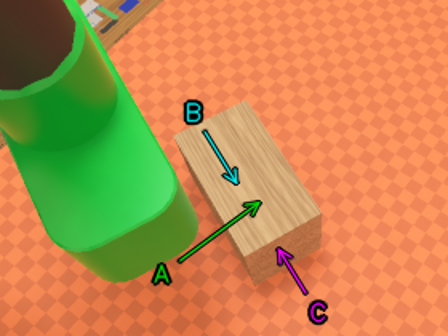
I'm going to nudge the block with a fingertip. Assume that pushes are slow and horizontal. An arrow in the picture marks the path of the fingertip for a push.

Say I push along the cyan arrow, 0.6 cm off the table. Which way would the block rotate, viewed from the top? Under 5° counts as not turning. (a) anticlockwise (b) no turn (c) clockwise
b
